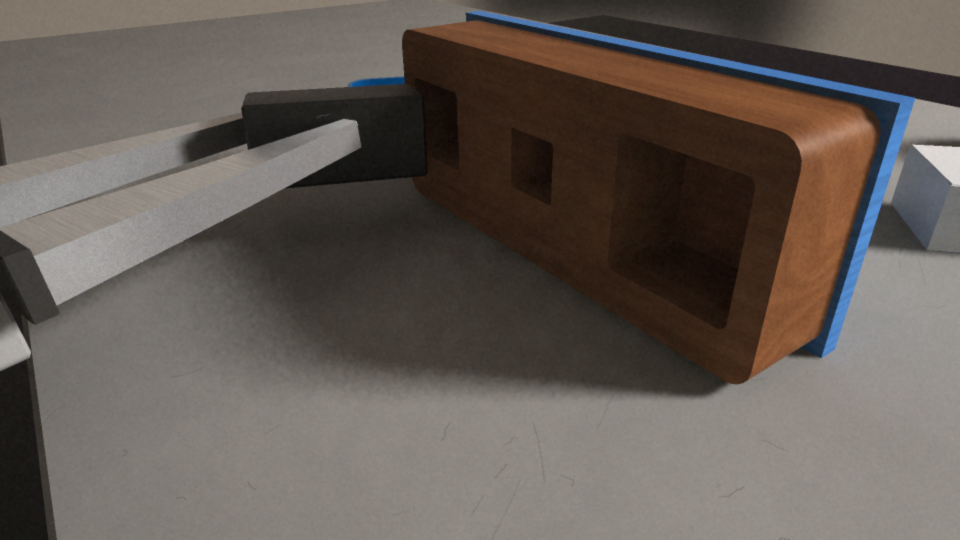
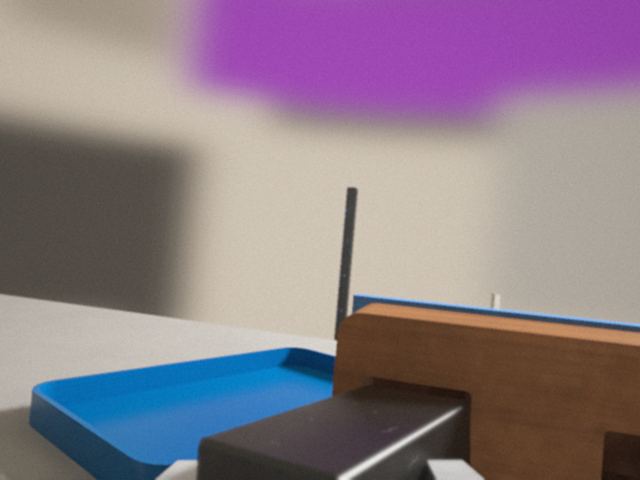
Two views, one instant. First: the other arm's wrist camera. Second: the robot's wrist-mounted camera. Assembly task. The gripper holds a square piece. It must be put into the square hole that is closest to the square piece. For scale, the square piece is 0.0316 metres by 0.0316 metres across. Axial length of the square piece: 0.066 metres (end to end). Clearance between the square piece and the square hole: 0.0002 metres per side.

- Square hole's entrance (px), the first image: (436, 123)
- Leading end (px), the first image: (419, 128)
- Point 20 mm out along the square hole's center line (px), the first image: (394, 133)
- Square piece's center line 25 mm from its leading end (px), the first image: (356, 133)
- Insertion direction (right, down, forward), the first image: [0.82, -0.30, 0.49]
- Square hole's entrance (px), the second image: (411, 437)
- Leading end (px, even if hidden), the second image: (414, 450)
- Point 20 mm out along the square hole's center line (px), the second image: (406, 465)
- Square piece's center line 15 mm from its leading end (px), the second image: (390, 465)
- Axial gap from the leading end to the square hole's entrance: 9.2 mm
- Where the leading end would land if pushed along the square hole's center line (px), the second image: (416, 438)
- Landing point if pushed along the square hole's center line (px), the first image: (438, 124)
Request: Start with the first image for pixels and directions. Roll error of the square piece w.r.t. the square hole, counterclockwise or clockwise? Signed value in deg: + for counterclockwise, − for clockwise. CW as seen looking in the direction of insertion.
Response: 5
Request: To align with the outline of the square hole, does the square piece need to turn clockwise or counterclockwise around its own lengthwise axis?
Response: Clockwise
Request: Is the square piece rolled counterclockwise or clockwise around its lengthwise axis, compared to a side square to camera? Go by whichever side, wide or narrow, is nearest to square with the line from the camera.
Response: Clockwise
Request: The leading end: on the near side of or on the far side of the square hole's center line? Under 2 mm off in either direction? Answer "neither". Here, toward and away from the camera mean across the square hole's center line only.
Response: neither
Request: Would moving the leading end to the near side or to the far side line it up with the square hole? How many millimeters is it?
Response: 1.3 mm to the far side
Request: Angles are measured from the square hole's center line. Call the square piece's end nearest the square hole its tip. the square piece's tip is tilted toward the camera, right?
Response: yes
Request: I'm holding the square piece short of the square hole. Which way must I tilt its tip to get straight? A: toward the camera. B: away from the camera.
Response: B
